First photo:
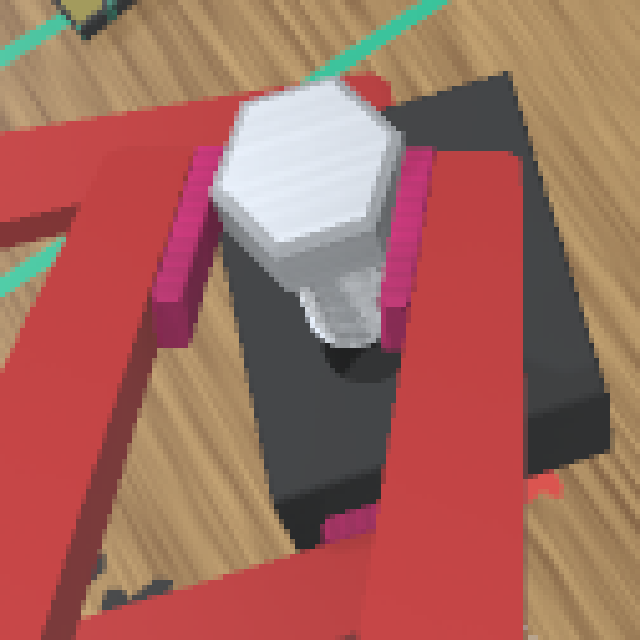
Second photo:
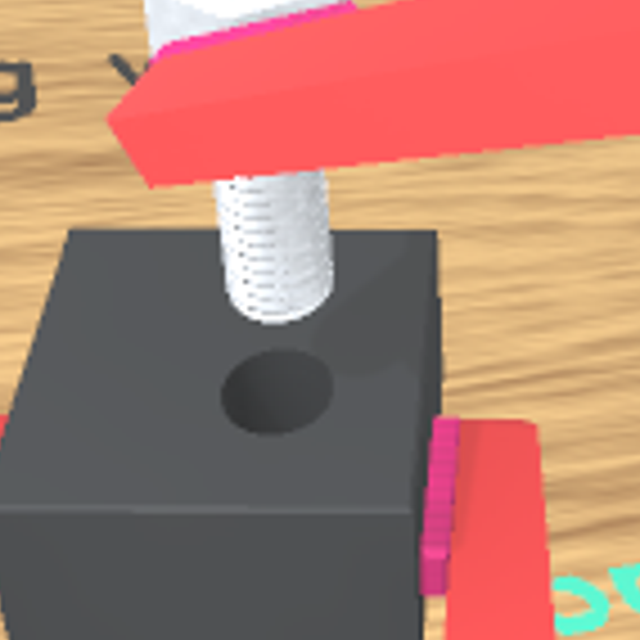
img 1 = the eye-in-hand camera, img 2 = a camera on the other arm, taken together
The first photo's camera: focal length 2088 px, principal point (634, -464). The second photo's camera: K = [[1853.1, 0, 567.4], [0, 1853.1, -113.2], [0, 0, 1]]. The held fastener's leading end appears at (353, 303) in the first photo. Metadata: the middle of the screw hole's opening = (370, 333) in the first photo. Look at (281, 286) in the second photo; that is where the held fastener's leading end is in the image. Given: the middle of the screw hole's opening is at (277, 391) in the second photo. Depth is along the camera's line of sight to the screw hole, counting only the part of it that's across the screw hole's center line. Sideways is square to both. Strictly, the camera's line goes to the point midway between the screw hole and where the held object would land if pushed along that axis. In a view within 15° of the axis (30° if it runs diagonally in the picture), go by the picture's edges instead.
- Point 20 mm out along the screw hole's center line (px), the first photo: (344, 252)
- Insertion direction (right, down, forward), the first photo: [0.01, 0.63, 0.78]
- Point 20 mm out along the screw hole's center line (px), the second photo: (256, 198)
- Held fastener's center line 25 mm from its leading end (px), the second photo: (253, 15)
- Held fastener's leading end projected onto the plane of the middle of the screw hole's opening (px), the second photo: (292, 395)
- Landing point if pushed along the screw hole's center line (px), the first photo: (368, 347)
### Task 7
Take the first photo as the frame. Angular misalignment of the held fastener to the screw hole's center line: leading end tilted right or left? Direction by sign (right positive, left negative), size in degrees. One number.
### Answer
0
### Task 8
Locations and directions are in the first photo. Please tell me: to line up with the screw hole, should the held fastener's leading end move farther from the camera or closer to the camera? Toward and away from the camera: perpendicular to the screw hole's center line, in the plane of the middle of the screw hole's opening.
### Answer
Farther
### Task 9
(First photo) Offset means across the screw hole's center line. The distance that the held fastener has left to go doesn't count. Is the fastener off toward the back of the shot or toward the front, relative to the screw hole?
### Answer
Toward the front
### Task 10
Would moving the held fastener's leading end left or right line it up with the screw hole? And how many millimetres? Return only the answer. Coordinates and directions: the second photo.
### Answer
Left, 1.1 mm
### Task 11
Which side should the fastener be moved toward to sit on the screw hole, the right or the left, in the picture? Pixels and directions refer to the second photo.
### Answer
left
